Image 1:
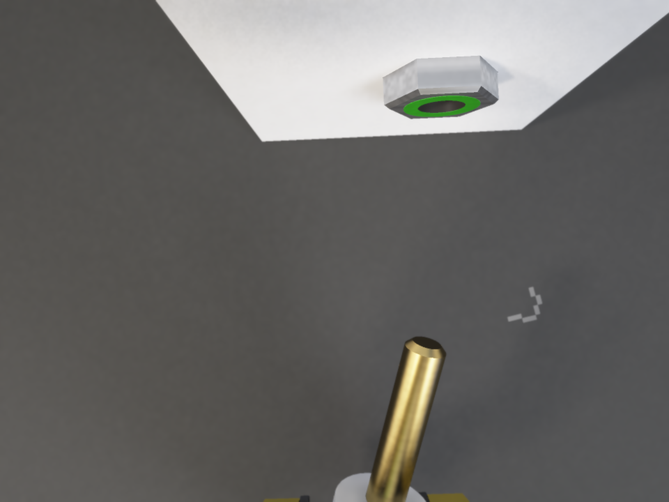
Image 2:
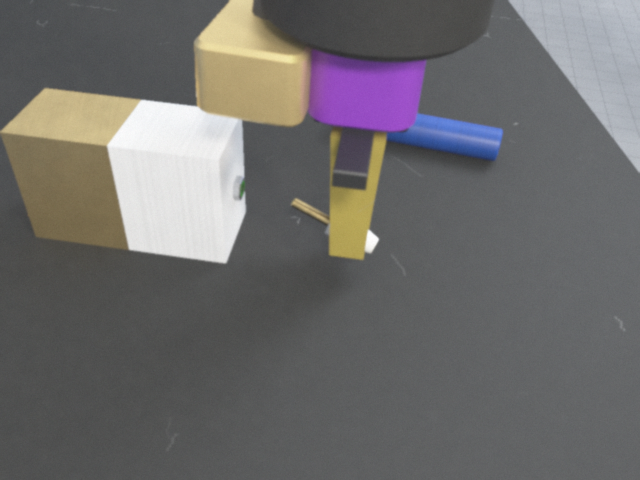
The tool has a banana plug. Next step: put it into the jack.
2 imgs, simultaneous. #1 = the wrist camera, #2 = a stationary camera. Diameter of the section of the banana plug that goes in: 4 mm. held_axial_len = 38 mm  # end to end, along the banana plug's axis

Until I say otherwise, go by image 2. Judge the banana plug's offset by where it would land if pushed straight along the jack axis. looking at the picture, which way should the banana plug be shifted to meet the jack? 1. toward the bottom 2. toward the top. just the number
2

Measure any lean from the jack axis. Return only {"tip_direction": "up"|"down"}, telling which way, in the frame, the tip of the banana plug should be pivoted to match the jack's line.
{"tip_direction": "down"}

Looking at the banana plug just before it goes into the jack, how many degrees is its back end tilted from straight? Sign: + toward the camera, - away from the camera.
+3°

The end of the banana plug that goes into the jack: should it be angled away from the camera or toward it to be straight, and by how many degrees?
Toward the camera, 3°

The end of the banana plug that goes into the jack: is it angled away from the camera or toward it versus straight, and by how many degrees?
Away from the camera, 3°
